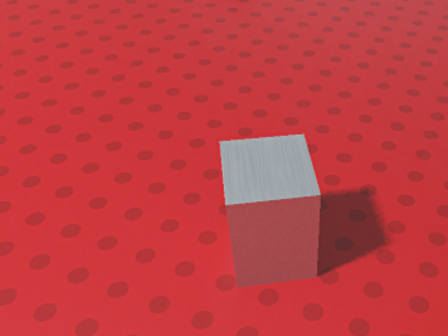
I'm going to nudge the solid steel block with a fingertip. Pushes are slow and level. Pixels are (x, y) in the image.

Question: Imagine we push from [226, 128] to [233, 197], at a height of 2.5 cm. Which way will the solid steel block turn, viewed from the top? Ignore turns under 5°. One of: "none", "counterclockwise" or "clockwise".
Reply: counterclockwise

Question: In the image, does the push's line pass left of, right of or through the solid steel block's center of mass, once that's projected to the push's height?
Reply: Left of it

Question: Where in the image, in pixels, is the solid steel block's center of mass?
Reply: [270, 212]

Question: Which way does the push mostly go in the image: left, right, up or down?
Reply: down
